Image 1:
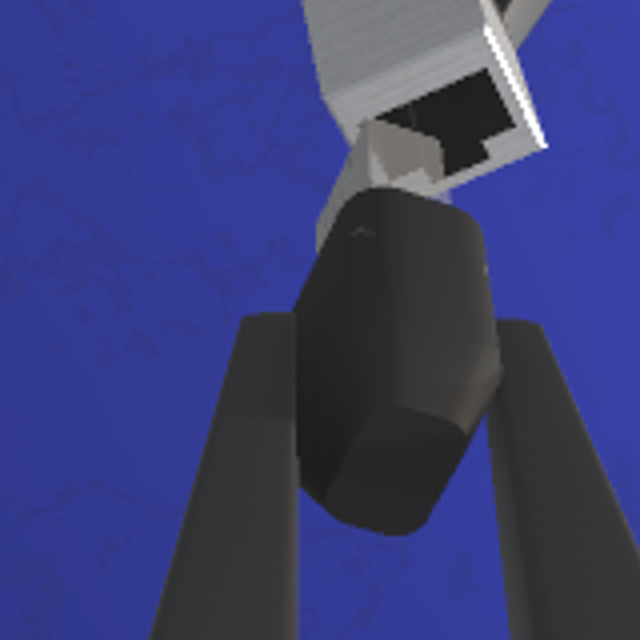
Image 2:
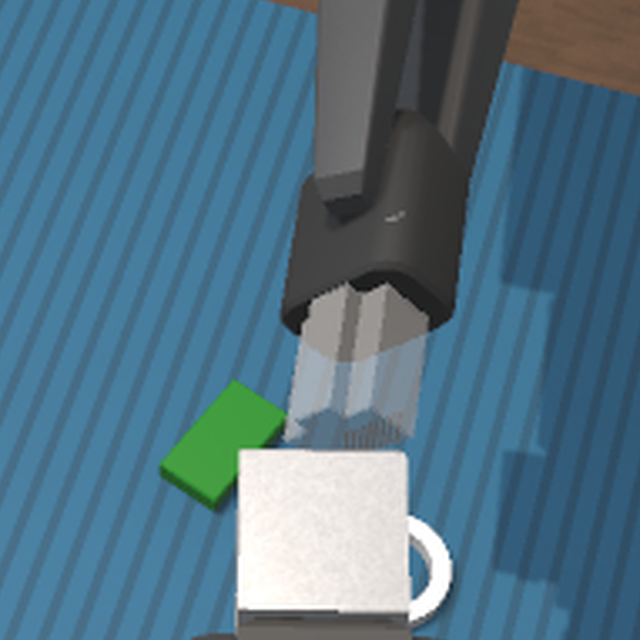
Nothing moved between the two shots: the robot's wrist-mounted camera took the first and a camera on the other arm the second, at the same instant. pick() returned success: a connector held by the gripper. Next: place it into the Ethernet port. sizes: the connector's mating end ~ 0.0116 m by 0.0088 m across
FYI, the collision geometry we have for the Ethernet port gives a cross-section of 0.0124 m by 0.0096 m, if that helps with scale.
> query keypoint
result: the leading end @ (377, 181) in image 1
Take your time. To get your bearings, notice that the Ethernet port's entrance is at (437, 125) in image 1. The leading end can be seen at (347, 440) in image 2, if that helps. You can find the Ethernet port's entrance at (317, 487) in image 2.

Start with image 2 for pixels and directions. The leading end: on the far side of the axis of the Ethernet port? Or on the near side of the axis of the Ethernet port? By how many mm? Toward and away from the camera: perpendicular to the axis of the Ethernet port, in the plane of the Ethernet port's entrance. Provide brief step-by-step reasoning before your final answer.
Image 2: leading end at (347, 440), Ethernet port at (317, 487)
Image 1: leading end at (377, 181), Ethernet port at (437, 125)
Let g be the gap along the axis, d the offset away from image 2's camera, and s the offset to the right in image 2
s ≈ 3.0 mm
In image 2 it looks 4.7 mm out along the axis: 0.89 g - 0.46 d = 4.7
In image 1 it looks -6.2 mm across the axis (right is positive): -1.0 d - 0.09 s = -6.2
Solving: g = 8.3 mm, d = 5.9 mm
=> Far side, 5.9 mm
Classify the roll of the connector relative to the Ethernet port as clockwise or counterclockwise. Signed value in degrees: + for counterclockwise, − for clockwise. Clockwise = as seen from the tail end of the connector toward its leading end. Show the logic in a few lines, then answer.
Across its leading end, its midline runs from (318, 419) to (376, 460)
Matched to the Ethernet port, that would run from (304, 434) to (391, 446)
So it's rolled about 44° counterclockwise
=> 44
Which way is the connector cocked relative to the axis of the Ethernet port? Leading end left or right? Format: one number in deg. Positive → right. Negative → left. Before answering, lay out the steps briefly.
Leading end at (347, 440)
30 mm back along its center line: (381, 203)
If it were straight, that would be at (344, 190)
The difference has a component of 37.7 px right
At about 9.4 px/mm, that's 37.7 / 9.4 = 4.0 mm
Its tail end leans asin(4.0 / 30) = 8° that way, so its leading end points left
=> -8
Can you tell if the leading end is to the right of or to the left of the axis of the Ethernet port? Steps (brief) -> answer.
Leading end at (347, 440), Ethernet port at (317, 487)
Gap along the axis ≈ 8.3 mm
Pushed straight in, it lands at (348, 514)
Its miss has a component of 31.2 px right
Scale that way ≈ 10.37 px/mm
Offset = 31.2 / 10.37 = 3.0 mm
=> Right
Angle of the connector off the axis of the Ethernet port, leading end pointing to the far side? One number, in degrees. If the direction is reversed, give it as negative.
-4
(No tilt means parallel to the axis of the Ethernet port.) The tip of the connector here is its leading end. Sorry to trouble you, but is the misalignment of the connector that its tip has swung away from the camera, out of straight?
No
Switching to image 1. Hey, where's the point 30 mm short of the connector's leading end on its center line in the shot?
(391, 400)
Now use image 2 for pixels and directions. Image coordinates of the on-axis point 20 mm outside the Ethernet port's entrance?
(316, 307)
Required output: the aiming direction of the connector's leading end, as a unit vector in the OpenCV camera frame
[-0.15, 0.90, -0.41]
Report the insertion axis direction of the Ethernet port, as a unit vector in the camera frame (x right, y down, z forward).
[-0.02, 0.93, -0.36]
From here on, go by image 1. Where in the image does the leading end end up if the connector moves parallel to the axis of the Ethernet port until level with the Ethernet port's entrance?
(364, 123)
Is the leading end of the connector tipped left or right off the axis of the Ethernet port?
Right
